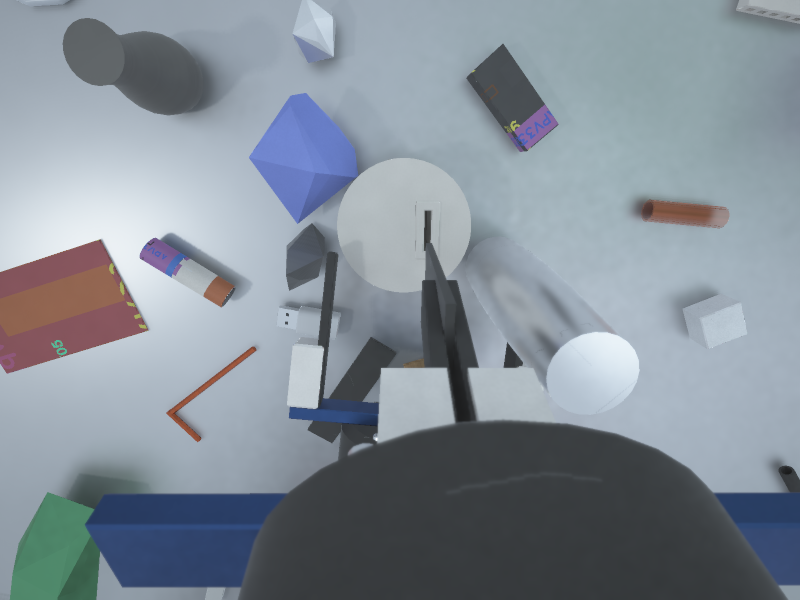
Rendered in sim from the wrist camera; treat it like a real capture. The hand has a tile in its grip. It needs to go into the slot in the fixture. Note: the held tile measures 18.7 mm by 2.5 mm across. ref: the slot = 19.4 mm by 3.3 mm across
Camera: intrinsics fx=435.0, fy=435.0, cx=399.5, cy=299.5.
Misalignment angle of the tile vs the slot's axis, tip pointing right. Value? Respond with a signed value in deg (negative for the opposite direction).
0
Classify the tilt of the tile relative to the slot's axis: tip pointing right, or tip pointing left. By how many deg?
0°
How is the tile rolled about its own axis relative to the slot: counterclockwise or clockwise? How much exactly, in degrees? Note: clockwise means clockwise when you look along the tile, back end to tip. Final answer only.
0°
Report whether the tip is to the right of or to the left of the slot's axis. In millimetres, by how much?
left, 1.6 mm
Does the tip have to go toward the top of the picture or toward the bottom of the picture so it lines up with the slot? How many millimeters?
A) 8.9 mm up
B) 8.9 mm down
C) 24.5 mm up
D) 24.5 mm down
A
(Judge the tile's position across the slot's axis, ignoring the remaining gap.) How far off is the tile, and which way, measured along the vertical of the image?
8.9 mm toward the bottom
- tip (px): (428, 265)
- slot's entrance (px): (427, 231)
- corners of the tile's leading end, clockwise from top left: (425, 243), (432, 243), (430, 286), (424, 286)
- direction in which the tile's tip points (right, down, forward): [-0.01, -0.31, 0.95]
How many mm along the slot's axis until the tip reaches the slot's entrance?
Hard to tell when looking along the axis: probably 27 to 49 mm. A side view would settle it.
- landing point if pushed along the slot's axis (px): (423, 249)
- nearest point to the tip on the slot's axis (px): (432, 244)
